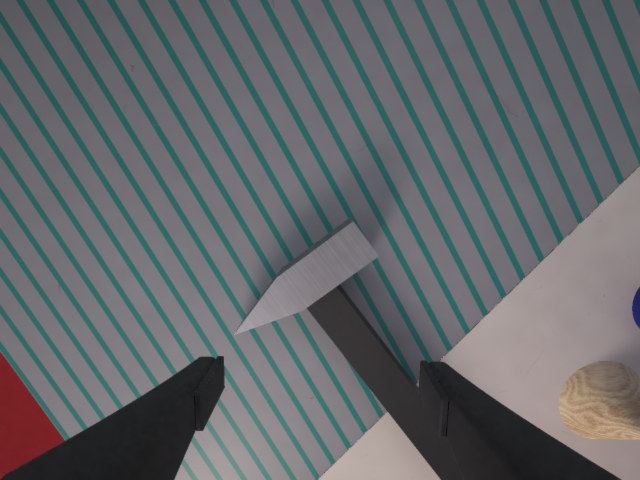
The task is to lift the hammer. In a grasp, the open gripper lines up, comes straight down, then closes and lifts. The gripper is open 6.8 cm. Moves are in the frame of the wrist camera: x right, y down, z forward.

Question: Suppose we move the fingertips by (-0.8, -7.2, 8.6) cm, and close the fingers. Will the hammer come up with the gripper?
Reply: No.
